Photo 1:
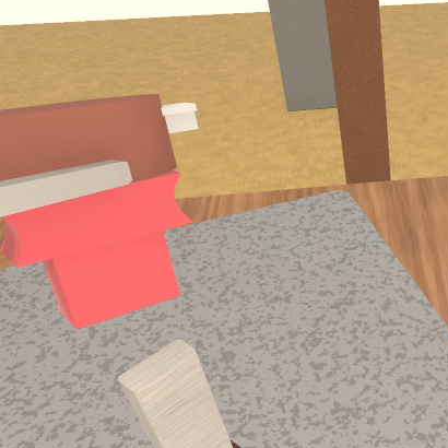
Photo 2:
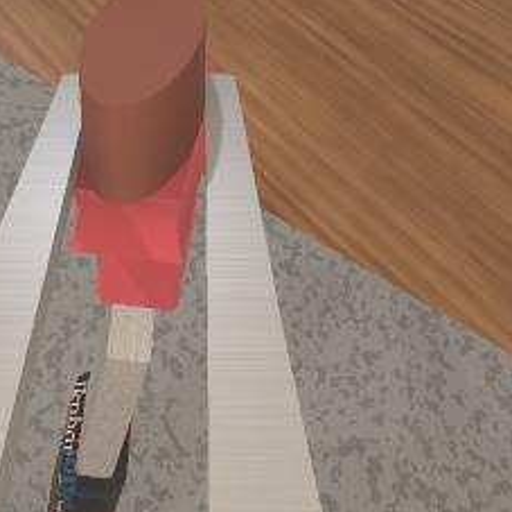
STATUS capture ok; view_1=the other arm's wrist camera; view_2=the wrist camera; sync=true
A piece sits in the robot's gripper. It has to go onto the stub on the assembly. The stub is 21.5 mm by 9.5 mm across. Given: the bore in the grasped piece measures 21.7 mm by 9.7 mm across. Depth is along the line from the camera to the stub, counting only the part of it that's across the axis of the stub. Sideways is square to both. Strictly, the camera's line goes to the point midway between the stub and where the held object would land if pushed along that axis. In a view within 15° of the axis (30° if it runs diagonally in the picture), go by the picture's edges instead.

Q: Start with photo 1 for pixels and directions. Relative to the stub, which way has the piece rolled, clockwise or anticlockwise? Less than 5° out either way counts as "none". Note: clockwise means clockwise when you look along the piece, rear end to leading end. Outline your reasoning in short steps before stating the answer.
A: Across its leading end, its midline runs from [68, 321] to [171, 288]
Matched to the stub, that would run from [71, 323] to [168, 287]
So it's rolled about 9° clockwise
Final answer: Clockwise
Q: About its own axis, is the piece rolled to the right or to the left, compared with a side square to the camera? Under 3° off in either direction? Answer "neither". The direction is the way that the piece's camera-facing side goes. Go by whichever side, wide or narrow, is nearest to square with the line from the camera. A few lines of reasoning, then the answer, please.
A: Across its leading end, its midline runs from [68, 321] to [171, 288]
Square to the camera, that would run from [66, 318] to [174, 291]
So it's rolled about 12° to the right
Final answer: Right
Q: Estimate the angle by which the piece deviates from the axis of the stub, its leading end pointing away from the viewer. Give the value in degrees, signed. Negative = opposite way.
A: -14
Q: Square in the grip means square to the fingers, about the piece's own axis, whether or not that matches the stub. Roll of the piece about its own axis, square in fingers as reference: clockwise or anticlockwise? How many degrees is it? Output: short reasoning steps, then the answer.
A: Across its leading end, its midline runs from [68, 321] to [171, 288]
Square in the fingers, that would run from [71, 323] to [168, 287]
So it's rolled about 9° clockwise
Final answer: Clockwise, 9°
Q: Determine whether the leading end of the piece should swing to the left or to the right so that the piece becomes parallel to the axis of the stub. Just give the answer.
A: Right
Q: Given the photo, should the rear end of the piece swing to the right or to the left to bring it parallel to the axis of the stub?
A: Left
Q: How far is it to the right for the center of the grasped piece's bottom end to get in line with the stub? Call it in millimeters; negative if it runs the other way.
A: 1.8
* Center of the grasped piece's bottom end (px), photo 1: [122, 304]
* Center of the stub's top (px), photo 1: [157, 364]
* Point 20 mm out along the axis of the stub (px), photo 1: [134, 314]
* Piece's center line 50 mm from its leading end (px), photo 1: [60, 112]
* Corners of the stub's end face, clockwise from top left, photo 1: [115, 378], [179, 337], [197, 350], [133, 392]
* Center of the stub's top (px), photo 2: [133, 311]
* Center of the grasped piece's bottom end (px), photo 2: [151, 251]
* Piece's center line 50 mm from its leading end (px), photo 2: [146, 34]
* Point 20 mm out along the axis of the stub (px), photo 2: [148, 257]
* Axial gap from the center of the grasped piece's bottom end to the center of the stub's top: 24.8 mm
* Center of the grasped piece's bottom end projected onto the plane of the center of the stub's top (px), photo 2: [132, 319]
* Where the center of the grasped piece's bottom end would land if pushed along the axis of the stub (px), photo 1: [151, 367]
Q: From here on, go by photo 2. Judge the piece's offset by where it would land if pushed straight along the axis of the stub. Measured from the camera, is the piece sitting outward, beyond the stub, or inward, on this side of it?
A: Inward
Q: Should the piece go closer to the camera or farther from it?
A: Farther
